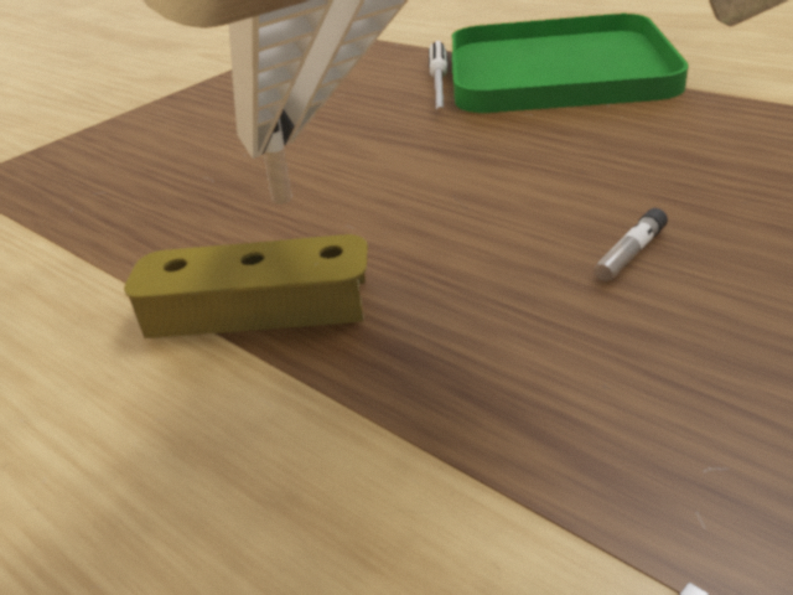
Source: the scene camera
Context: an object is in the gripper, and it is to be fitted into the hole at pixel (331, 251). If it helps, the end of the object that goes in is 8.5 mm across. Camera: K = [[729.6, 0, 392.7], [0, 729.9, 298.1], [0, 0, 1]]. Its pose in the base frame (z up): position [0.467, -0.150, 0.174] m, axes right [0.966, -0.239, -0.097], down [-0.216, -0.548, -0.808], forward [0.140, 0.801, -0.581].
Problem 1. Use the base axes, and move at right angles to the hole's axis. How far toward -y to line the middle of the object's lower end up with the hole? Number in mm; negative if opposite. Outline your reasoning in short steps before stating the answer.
Move to the right ≈ 15.6 mm, along [1.00, -0.05, 0.00]
Move further from the camera ≈ -28.4 mm, along [0.05, 1.00, 0.00]
y: 15.6 × -0.05 + -28.4 × 1.0 = -29.2 mm
Final answer: 29.2

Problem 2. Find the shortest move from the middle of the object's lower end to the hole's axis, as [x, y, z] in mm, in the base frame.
[14.1, -29.2, 0.0]

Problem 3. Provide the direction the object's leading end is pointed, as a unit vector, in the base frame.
[-0.03, 0.09, -1.00]

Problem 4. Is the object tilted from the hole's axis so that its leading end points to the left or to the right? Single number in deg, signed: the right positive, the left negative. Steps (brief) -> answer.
Leading end at (281, 199)
20 mm back along its center line: (274, 157)
If it were straight, that would be at (272, 155)
The difference has a component of 1.7 px to the right
At about 2.51 px/mm, that's 1.7 / 2.51 = 0.7 mm
Its back end leans asin(0.7 / 20) = 2° that way, so its leading end points to the left
Final answer: -2

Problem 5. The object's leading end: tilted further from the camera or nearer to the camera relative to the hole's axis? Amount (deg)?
Further, 5°

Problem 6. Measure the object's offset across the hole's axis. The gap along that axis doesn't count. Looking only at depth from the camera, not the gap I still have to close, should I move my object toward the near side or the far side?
Toward the near side.

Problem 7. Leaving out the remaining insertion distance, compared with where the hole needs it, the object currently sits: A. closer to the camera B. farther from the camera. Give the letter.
B
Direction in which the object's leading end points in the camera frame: [0.05, 0.76, 0.65]

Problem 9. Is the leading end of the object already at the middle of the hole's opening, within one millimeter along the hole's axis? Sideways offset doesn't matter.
No
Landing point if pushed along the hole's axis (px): (287, 224)
